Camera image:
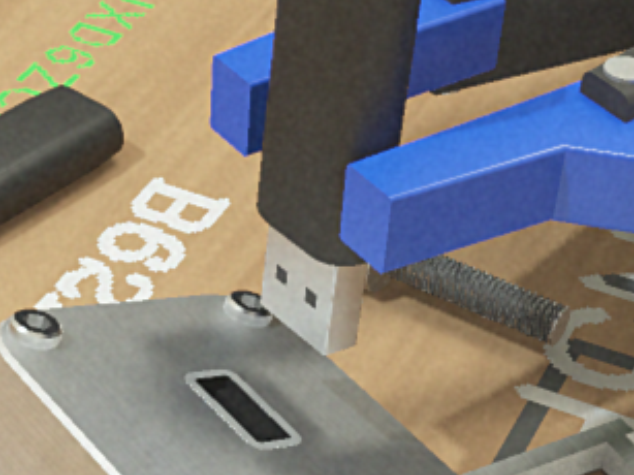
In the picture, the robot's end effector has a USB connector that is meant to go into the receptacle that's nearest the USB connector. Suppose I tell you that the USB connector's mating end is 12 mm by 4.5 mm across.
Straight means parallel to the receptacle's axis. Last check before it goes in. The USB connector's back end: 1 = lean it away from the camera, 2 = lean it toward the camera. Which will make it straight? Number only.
1
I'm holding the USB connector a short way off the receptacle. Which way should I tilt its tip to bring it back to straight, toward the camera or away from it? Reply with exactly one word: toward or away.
toward
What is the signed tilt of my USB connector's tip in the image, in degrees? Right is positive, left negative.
11.4°
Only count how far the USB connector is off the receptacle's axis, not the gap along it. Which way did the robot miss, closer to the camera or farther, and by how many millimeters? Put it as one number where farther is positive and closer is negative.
+3.5 mm
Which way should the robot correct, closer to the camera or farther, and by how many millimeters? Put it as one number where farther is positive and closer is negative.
-3.5 mm
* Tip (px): [307, 325]
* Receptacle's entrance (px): [242, 408]
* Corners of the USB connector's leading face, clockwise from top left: [259, 304], [291, 294], [356, 346], [324, 357]
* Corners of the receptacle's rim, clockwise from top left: [192, 379], [227, 374], [293, 438], [257, 443]
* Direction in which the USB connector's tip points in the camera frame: [-0.06, 0.81, 0.58]
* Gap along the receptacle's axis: 10.7 mm
